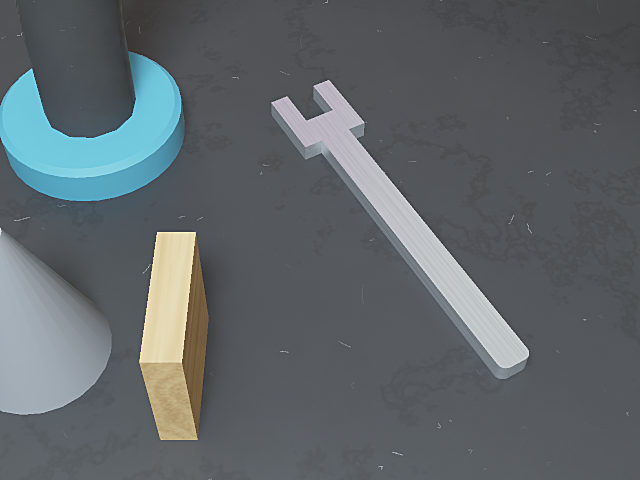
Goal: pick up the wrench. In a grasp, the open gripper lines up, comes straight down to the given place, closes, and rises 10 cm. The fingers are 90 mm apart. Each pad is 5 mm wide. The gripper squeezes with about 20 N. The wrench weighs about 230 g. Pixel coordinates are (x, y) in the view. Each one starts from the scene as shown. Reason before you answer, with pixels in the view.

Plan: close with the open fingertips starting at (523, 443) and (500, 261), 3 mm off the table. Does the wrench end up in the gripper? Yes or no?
Way in: clear.
The fingers overlap it by 6 mm from their tips.
They meet a corner or a slope.
That's too steep for friction to hold.
Answer: No

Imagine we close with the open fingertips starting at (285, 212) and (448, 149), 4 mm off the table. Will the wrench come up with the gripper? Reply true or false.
Way in: clear.
The fingers overlap it by 5 mm from their tips.
Width at the pads: 15 mm
Once gripped, the pads press on it head-on.
Weight: about 230 g
Center of mass: (387, 206), 19 mm horizontally from the middle of where it's gripped
The pads can hold that.
Answer: true

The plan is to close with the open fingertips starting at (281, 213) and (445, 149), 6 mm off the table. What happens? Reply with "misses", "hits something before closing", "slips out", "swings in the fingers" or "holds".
Way in: clear.
The fingers overlap it by 3 mm from their tips.
Width at the pads: 15 mm
Once gripped, the pads press on it head-on.
Weight: about 230 g
Center of mass: (387, 206), 18 mm horizontally from the middle of where it's gripped
The pads can hold that.
Answer: holds

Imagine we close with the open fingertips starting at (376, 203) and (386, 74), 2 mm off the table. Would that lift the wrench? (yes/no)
Way in: a finger hits the wrench at (370, 194).
Answer: no

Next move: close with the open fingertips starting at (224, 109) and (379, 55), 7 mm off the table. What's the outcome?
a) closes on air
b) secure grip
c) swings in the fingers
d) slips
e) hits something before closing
Way in: clear.
Between the pads: nothing. They close 4 mm to the side of it.
Answer: a
